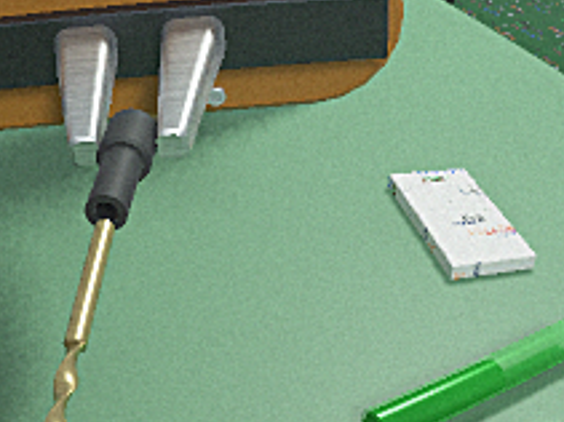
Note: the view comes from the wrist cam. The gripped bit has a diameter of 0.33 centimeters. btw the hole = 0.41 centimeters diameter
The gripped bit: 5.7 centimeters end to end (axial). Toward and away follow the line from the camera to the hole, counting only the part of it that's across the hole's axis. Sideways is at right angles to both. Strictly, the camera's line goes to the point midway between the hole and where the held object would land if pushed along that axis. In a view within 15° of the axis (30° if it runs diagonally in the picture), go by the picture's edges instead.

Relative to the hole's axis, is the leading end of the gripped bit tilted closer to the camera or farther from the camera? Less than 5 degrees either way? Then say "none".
none
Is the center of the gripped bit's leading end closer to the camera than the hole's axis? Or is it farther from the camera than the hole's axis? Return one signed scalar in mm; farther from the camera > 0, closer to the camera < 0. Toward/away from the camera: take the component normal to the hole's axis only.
-1.1
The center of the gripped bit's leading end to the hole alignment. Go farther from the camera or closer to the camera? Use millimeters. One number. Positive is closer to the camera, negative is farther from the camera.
-1.1
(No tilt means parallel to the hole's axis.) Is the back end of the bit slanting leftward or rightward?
It slants rightward.
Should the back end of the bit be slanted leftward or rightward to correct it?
It should be slanted leftward.
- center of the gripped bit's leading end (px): [105, 226]
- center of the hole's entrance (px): [106, 213]
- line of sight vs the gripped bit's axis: 40.9 degrees
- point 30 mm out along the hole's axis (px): [65, 342]
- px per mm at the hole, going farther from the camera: 4.8
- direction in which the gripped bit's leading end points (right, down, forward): [-0.04, -0.55, 0.84]
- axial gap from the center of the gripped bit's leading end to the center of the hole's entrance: 4.7 mm
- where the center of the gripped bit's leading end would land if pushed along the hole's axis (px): [110, 209]
